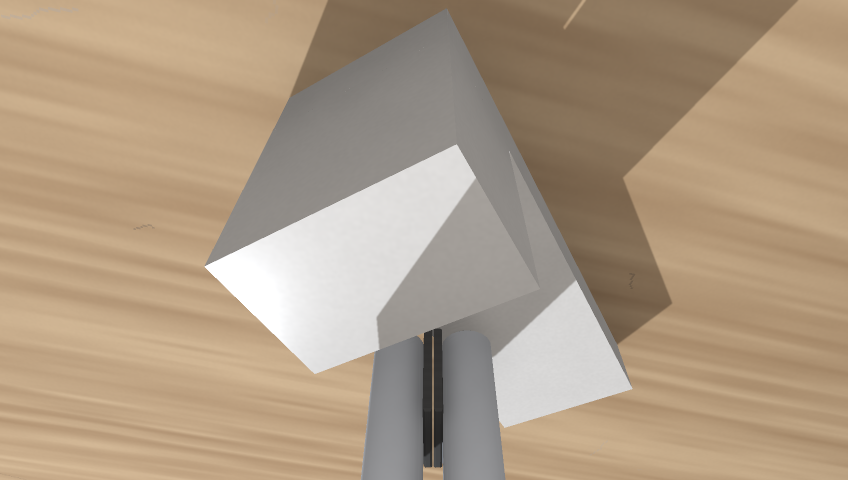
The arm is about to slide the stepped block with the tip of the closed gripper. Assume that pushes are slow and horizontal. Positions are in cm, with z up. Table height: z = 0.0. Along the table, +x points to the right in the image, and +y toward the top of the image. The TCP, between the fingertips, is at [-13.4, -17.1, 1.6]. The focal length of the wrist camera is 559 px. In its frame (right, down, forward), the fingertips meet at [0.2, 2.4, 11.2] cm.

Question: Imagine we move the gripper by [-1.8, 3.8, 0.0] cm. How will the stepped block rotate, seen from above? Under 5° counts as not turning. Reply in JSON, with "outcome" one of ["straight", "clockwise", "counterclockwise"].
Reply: {"outcome": "clockwise"}

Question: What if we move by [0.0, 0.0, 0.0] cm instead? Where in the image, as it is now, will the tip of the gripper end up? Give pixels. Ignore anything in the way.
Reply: [434, 358]

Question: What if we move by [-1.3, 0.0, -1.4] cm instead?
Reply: [372, 307]
